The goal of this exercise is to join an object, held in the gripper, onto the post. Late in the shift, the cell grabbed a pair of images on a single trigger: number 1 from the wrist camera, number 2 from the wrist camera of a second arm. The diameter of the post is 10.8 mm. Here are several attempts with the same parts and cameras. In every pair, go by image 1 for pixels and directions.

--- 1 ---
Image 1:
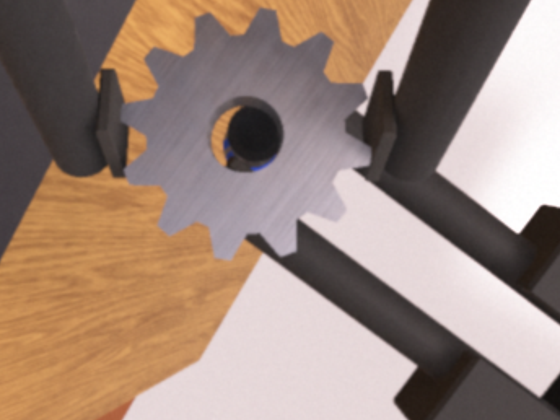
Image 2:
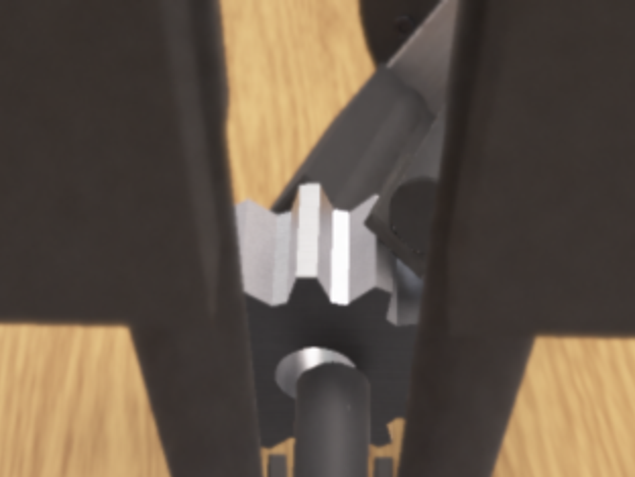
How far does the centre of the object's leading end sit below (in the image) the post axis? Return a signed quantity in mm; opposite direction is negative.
1.6
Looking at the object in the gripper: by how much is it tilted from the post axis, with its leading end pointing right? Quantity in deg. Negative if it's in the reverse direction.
0
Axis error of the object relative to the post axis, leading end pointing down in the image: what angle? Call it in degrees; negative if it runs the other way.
0
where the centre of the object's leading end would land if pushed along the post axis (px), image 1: (245, 140)

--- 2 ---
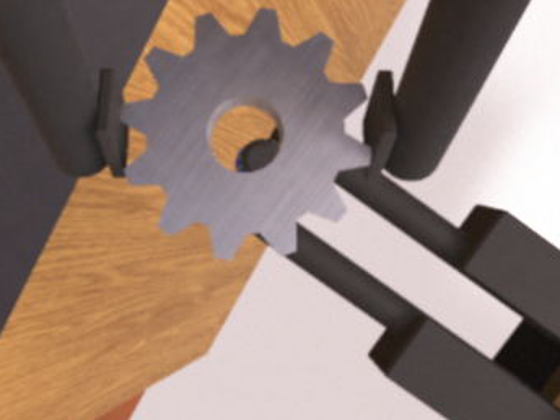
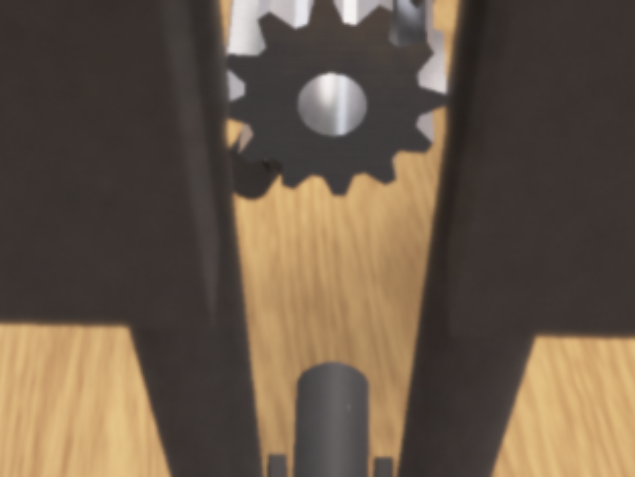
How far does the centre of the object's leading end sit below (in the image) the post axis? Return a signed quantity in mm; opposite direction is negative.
-1.2
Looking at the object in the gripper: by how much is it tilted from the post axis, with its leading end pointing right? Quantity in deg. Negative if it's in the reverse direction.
0
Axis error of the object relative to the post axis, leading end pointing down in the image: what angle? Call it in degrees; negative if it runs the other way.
0
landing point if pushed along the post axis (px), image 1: (245, 154)
